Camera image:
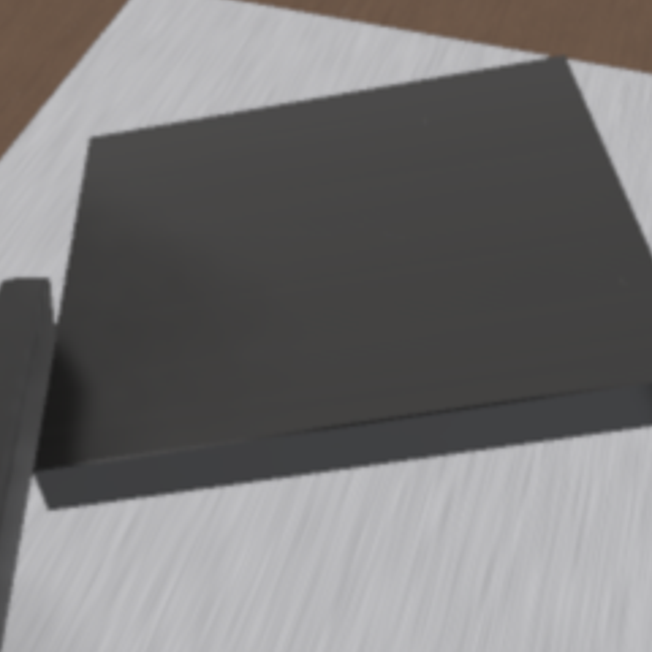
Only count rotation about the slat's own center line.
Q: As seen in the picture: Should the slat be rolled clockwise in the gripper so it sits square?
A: Yes
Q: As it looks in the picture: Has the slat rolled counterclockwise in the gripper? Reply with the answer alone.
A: Yes
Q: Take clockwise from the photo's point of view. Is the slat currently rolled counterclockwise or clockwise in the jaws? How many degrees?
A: 11° counterclockwise
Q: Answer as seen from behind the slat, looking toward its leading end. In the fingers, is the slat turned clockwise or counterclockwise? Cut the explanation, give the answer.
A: Counterclockwise
